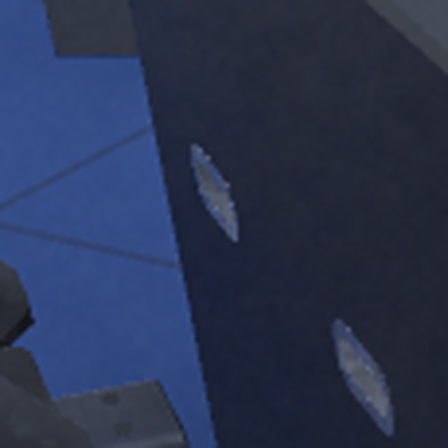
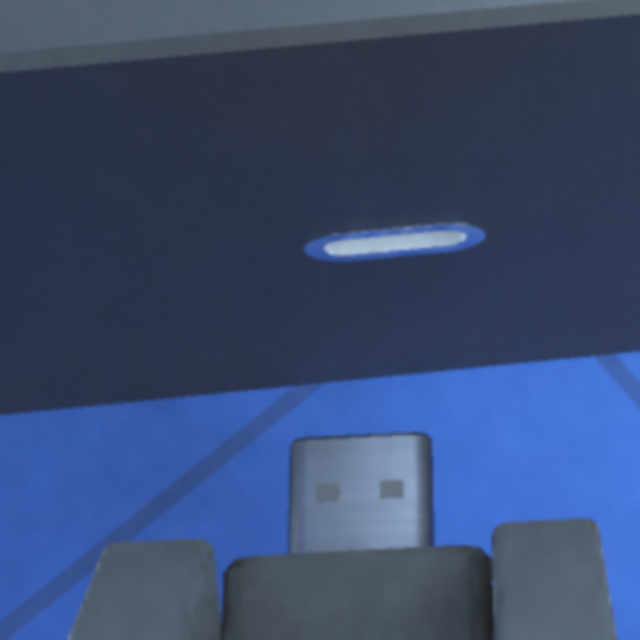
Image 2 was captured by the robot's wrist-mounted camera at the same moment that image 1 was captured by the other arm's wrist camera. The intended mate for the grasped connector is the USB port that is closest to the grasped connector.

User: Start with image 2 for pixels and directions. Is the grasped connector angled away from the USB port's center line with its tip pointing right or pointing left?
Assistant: right
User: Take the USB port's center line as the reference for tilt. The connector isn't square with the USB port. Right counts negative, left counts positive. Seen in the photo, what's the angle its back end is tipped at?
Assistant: 2°
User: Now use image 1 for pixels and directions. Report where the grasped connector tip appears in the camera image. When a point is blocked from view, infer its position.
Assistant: (174, 420)
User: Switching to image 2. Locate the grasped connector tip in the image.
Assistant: (361, 438)
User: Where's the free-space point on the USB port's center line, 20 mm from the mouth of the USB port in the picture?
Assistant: (413, 581)
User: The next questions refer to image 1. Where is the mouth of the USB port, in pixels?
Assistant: (363, 376)
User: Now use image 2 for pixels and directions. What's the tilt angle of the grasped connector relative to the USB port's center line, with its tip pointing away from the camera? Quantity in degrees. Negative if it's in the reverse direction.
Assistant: 2
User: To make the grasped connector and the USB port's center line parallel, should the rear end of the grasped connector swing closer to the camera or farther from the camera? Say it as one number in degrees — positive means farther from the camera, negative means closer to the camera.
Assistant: 2
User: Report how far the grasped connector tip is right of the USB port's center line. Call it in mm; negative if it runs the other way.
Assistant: -2.6
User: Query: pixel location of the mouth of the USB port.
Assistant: (395, 242)
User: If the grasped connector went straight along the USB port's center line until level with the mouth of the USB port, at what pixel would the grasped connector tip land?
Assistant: (353, 253)
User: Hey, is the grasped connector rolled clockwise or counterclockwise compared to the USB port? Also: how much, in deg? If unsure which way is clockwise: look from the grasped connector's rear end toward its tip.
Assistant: clockwise, 4°
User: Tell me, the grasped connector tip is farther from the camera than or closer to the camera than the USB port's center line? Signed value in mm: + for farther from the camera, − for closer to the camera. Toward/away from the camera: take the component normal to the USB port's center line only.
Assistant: 1.6
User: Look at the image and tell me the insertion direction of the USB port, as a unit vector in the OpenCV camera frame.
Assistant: [-0.10, -0.92, 0.37]
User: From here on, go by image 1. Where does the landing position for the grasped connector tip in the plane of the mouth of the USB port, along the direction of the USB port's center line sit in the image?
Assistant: (351, 376)
